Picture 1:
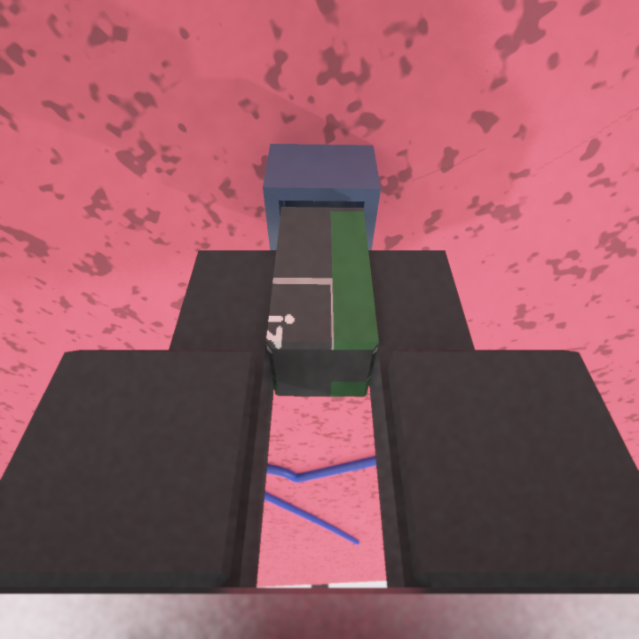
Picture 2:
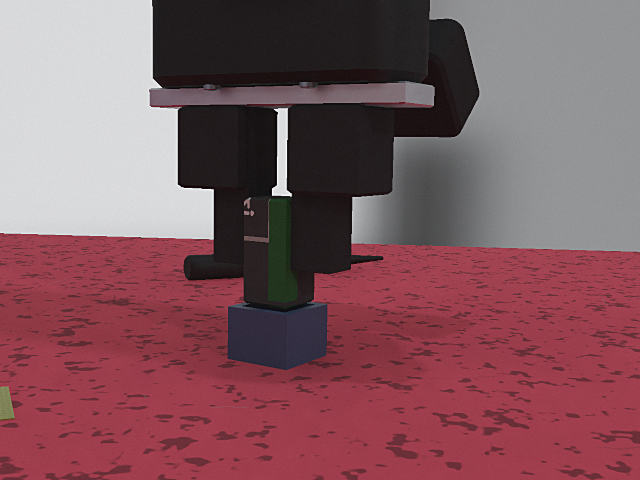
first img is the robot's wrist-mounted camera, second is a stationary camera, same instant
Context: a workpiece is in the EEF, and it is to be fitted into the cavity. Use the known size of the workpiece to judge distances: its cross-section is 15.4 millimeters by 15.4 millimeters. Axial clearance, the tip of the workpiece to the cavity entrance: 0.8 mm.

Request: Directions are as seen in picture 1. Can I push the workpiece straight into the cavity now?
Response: Yes. It's lined up and straight, so push it straight in.
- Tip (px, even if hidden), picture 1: [321, 237]
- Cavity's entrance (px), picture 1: [321, 234]
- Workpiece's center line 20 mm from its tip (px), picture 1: [321, 312]
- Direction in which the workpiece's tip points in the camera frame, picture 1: [0.00, -0.77, 0.64]
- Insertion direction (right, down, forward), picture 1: [0.00, -0.77, 0.64]
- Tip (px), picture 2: [279, 302]
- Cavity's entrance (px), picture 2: [278, 305]
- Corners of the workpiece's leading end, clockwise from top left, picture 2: [246, 303], [274, 296], [310, 301], [284, 308]
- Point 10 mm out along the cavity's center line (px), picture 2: [278, 272]
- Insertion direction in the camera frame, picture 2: [-0.02, 0.99, 0.11]
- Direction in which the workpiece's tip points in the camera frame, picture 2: [-0.02, 0.99, 0.11]
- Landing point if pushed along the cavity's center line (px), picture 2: [279, 305]
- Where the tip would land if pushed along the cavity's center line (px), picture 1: [321, 234]

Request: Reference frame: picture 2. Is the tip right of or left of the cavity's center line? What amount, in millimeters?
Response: 0.2 mm right
